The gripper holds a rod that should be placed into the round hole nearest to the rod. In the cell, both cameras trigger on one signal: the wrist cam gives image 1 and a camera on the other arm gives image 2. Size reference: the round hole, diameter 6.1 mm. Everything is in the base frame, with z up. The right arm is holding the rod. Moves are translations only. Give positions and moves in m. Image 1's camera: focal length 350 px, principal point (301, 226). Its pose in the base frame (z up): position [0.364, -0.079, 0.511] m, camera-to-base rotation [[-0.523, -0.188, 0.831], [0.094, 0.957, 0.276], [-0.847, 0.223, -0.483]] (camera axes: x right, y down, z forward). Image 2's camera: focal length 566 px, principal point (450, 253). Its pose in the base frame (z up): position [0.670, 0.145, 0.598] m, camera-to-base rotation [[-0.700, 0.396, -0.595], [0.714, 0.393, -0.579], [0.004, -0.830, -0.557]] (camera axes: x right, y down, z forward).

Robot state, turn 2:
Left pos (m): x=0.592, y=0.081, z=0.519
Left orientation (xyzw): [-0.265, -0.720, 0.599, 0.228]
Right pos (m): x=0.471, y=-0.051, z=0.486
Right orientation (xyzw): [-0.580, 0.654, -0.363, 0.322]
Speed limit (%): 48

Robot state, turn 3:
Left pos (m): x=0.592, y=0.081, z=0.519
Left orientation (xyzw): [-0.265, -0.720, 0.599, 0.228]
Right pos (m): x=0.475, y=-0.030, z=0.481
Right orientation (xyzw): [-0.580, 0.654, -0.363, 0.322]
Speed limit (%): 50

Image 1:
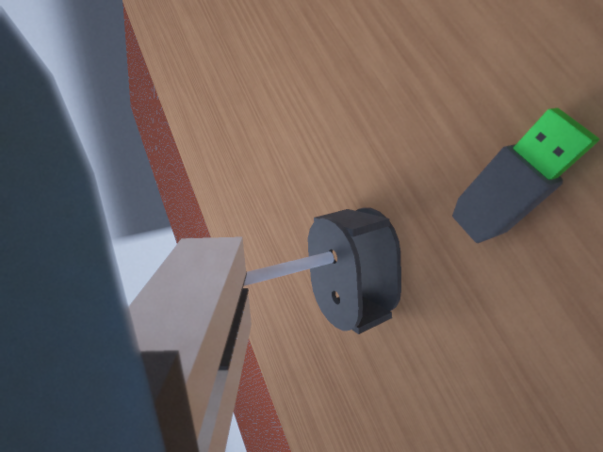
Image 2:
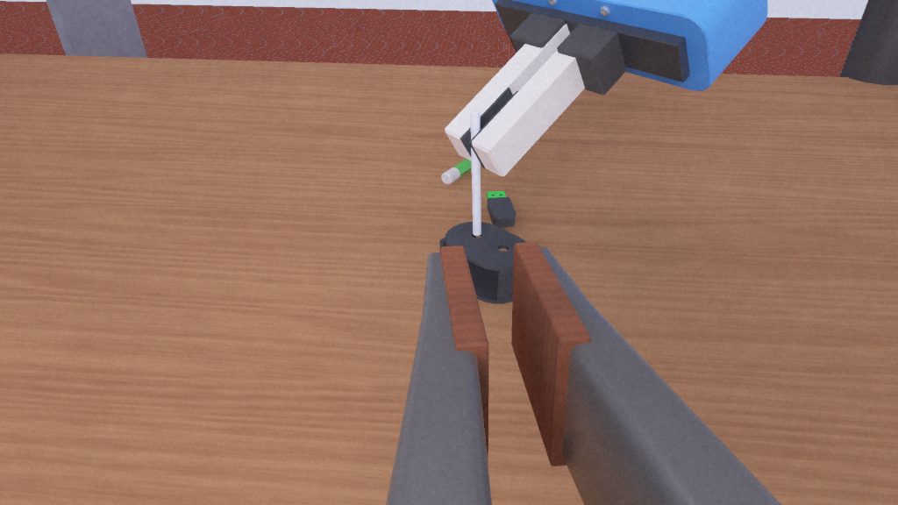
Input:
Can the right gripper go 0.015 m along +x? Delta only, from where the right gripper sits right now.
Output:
x=0.015, y=0.000, z=0.000
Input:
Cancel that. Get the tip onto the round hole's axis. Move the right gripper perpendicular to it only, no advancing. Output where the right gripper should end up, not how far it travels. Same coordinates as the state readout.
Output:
x=0.475, y=-0.030, z=0.481
